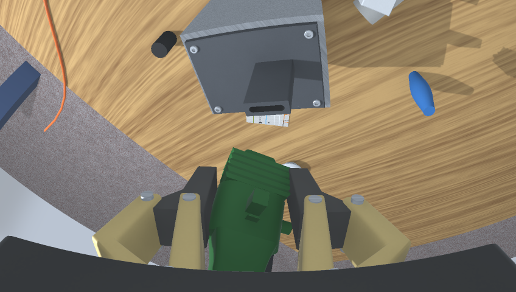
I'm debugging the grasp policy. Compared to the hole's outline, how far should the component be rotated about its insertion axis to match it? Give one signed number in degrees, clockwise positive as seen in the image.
-31°

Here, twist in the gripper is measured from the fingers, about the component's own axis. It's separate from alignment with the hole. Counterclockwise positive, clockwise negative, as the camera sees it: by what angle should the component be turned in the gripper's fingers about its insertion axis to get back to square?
18°

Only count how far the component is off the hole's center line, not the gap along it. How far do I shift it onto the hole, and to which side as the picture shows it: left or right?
1.3 mm to the left

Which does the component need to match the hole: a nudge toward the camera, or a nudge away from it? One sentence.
It needs a nudge toward the camera.
